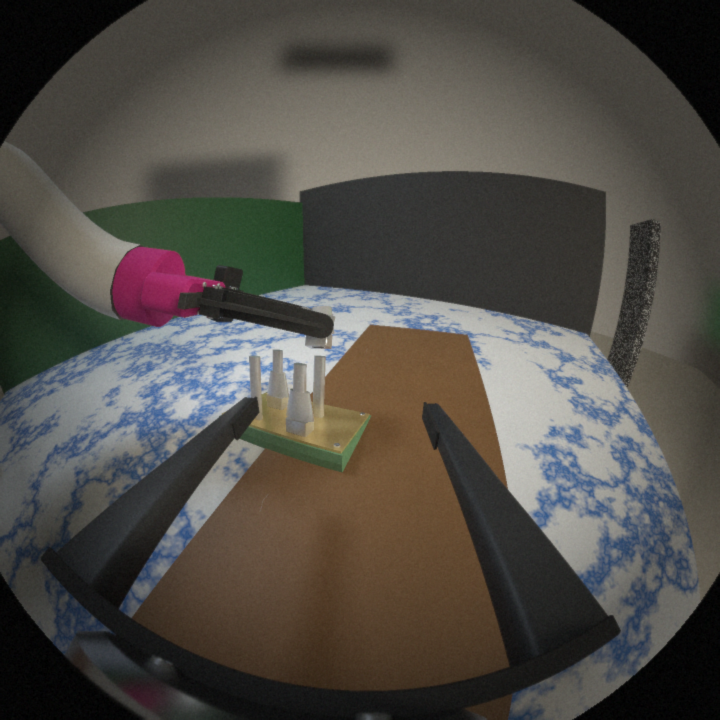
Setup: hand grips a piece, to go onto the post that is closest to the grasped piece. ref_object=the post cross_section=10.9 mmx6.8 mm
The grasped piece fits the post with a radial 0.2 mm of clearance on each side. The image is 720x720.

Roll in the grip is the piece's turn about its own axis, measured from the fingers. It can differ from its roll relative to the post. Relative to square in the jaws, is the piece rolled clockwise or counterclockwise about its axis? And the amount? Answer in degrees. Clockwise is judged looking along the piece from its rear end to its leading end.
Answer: 24° clockwise

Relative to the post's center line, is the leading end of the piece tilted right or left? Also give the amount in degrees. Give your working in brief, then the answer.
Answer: Leading end at x=318, y=347
30 mm back along its center line: x=321, y=313
If it were straight, that would be at x=320, y=311
The difference has a component of 1.2 px right
At about 1.18 px/mm, that's 1.2 / 1.18 = 1.0 mm
Its rear end leans asin(1.0 / 30) = 2° that way, so its leading end points left
Answer: 2° left

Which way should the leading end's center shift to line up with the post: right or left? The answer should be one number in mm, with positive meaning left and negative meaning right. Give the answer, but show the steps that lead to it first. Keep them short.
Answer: Leading end at x=318, y=347, post at x=319, y=356
Gap along the axis ≈ 9.5 mm
Pushed straight on, it lands at x=317, y=358
Its miss has a component of 2.0 px left
Scale that way ≈ 1.15 px/mm
Offset = 2.0 / 1.15 = 1.7 mm
Answer: -1.7

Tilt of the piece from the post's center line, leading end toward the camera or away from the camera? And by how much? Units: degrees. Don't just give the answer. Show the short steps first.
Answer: If it were straight, the piece would be seen about 80° from end-on
It's seen about 101° from end-on
Its rear end leans 101 - 80 = 21° away from the camera, so its leading end points toward the camera
Answer: 21° toward

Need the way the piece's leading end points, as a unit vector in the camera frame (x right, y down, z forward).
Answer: [-0.05, 0.99, -0.15]

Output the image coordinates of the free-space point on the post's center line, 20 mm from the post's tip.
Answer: x=320, y=333

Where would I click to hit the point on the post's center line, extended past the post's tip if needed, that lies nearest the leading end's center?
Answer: x=320, y=345
